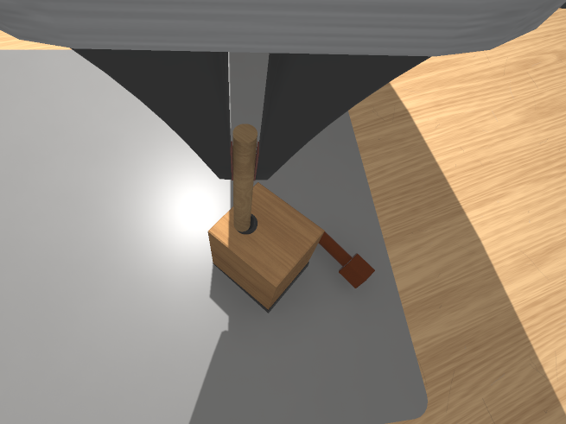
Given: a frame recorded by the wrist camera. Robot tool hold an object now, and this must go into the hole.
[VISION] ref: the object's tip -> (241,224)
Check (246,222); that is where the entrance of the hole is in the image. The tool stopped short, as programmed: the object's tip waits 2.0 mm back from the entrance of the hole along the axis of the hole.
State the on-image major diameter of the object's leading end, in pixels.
16 px
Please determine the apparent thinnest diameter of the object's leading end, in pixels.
15 px
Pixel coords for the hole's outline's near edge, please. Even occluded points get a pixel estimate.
(245,230)
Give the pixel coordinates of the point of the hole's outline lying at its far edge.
(246,214)
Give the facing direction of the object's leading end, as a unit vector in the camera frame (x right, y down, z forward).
[-0.01, 0.44, 0.90]
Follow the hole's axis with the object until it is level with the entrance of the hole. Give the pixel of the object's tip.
(241,225)
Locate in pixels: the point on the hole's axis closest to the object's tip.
(246,220)
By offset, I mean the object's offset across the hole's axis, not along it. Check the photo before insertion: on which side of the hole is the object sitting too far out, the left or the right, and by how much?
The left, 3 mm
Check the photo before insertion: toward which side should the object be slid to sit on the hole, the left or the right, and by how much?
The right, 3 mm
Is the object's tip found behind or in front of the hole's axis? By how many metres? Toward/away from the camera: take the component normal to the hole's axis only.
in front, 0.003 m
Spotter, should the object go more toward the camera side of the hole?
No
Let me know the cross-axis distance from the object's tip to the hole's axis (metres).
0.004 m
